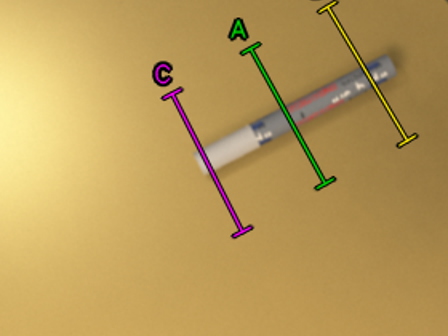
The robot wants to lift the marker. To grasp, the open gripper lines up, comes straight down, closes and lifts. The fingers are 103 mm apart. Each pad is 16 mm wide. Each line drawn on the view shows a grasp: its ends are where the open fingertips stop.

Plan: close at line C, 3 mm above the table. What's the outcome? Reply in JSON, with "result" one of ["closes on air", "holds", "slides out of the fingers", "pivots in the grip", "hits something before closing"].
{"result": "holds"}
